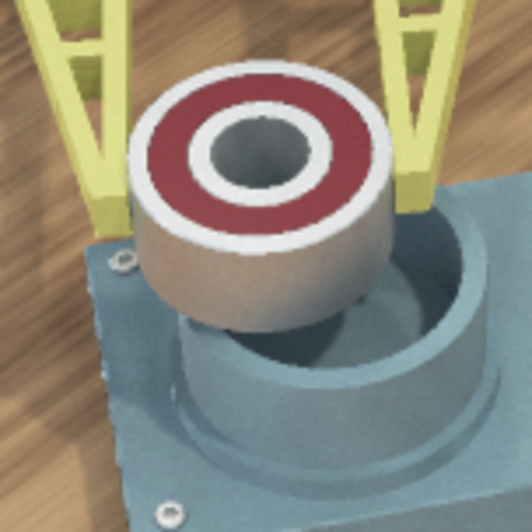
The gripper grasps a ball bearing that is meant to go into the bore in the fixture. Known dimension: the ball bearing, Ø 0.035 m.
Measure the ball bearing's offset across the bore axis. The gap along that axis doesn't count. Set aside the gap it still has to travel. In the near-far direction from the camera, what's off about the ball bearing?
It's too far from the camera.

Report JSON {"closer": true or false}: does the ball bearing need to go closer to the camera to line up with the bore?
{"closer": true}

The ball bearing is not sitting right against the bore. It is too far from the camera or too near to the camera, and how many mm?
Too far from the camera, by 5 mm.

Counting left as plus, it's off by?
9 mm
